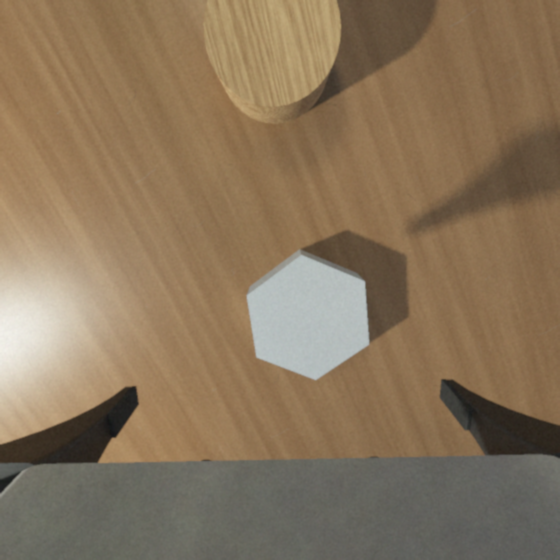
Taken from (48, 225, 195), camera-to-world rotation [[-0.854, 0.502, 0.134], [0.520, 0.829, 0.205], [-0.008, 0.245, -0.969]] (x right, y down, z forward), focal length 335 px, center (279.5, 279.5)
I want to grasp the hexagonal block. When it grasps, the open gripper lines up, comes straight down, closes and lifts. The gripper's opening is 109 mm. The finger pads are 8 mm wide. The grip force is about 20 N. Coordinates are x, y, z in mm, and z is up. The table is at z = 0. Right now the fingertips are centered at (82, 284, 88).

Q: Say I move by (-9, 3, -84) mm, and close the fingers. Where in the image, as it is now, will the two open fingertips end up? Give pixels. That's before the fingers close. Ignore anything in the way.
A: (211, 311) and (392, 306)

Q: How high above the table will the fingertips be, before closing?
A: 4 mm

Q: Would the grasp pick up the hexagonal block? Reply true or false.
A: true

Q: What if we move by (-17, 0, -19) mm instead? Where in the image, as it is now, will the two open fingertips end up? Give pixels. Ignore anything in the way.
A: (189, 349) and (455, 343)

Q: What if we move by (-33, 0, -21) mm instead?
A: (222, 329) and (490, 322)

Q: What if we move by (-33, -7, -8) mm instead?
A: (206, 327) and (504, 320)

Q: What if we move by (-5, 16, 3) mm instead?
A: (173, 427) and (476, 421)

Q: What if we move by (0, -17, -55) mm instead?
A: (162, 307) and (376, 302)

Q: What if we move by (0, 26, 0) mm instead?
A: (180, 447) and (469, 441)

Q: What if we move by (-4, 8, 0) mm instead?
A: (159, 407) and (458, 401)
